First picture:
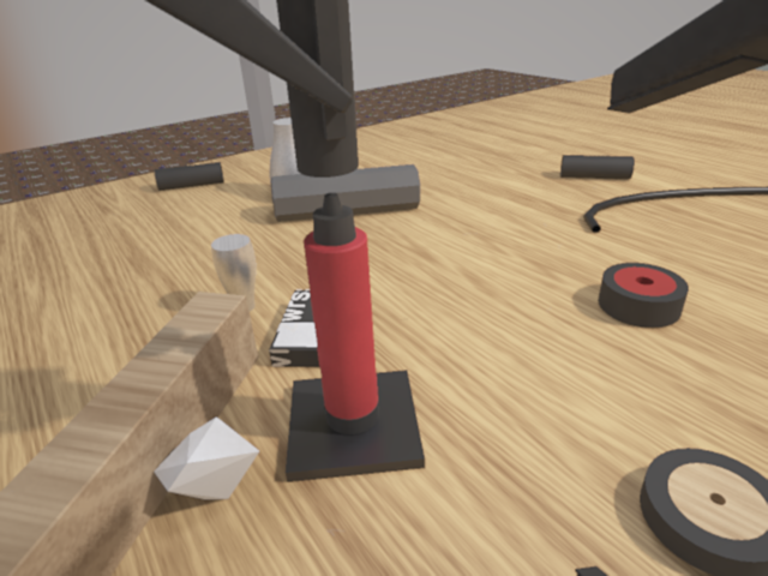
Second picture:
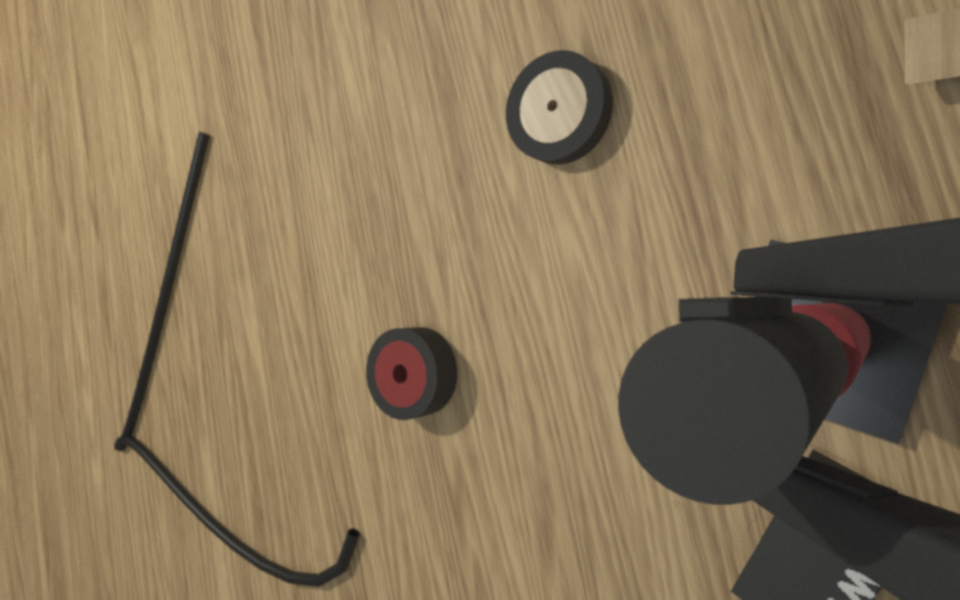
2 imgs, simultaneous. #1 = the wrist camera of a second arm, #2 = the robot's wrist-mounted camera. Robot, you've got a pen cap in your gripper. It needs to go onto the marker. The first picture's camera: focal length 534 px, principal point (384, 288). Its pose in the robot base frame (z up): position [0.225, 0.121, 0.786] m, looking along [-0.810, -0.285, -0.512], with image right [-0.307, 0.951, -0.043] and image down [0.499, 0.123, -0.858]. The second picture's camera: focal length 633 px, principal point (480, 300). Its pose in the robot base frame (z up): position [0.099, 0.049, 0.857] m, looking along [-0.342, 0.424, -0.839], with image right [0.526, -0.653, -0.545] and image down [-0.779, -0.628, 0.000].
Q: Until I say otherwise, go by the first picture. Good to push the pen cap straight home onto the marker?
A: Yes. It's lined up and straight, so push it straight on.
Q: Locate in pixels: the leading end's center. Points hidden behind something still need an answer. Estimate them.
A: (328, 167)
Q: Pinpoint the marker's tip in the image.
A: (330, 194)
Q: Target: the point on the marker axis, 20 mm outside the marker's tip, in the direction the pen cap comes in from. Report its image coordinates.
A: (324, 130)
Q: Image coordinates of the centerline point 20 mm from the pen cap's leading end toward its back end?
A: (321, 99)
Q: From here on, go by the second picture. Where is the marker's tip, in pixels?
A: (791, 361)
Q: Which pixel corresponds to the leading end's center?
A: (785, 364)
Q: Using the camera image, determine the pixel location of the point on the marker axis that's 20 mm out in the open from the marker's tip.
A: (775, 371)
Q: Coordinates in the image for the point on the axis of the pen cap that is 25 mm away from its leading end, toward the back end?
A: (759, 379)
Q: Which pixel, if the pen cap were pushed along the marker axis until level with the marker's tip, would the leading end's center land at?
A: (792, 360)
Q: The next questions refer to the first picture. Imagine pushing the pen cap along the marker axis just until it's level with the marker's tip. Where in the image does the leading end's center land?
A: (330, 195)
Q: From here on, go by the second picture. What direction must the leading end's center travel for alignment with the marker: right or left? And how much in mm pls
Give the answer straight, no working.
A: 0 mm
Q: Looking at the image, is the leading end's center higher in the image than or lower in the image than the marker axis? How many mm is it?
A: 0 mm
